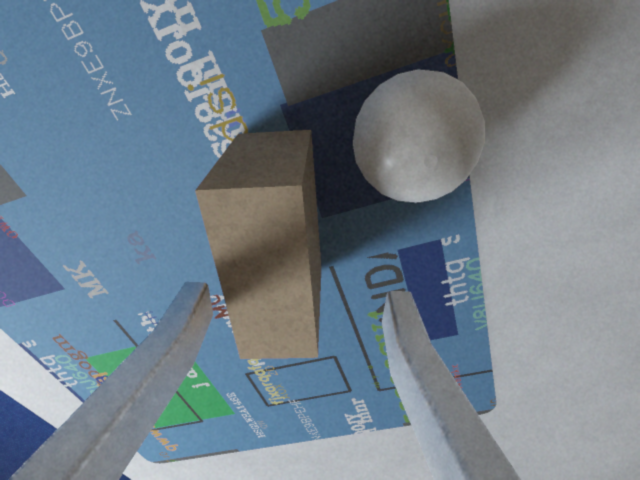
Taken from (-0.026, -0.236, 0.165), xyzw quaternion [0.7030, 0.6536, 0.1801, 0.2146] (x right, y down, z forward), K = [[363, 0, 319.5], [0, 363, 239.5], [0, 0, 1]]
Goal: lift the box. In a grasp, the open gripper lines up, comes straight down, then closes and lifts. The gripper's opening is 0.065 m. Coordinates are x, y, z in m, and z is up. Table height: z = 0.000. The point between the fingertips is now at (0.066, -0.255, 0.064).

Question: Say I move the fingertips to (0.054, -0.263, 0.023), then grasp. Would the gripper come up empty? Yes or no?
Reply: No

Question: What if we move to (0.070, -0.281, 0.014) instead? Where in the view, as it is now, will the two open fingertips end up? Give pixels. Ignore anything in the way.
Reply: (189, 239) and (318, 245)

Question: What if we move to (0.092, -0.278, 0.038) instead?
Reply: (191, 305) and (327, 311)

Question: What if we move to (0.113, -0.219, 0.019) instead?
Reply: (319, 307) and (439, 312)

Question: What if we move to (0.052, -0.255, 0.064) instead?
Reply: (201, 270) and (384, 278)
